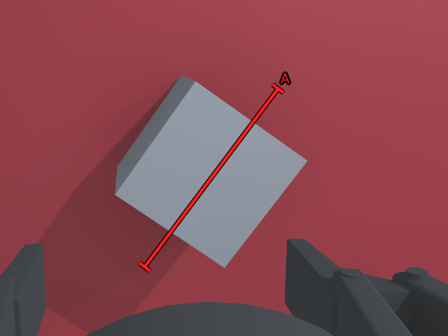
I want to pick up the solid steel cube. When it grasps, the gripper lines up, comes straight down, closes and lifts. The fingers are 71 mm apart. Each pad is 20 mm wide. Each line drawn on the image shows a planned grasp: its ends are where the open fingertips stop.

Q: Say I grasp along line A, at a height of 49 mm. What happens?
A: The fingers miss it, and close on air.
